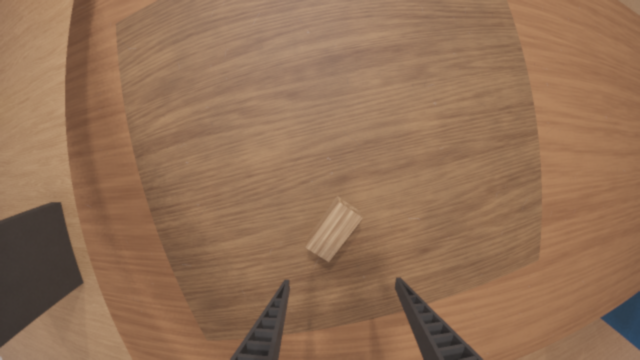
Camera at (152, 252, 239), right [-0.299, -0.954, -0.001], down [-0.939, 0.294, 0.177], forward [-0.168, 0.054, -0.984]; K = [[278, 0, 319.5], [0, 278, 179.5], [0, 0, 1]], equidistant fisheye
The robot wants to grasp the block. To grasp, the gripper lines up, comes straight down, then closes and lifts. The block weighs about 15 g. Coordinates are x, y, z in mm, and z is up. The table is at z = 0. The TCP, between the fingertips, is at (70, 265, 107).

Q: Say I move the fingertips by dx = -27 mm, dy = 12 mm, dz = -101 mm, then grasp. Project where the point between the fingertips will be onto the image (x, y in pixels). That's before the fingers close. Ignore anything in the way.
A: (330, 254)

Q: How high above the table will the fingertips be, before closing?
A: 6 mm

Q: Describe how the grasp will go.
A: It slips out as the fingers close.

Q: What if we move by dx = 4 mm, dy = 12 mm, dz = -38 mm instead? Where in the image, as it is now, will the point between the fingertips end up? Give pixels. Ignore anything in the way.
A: (320, 254)

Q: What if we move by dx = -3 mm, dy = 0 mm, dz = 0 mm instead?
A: (344, 289)

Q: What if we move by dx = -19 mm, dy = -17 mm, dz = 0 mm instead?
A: (379, 302)

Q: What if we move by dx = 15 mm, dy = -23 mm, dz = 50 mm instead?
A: (401, 303)

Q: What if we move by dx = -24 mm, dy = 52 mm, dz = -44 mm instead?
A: (280, 297)

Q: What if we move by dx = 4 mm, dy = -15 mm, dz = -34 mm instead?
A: (359, 246)

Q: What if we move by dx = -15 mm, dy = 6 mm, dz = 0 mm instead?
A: (339, 307)
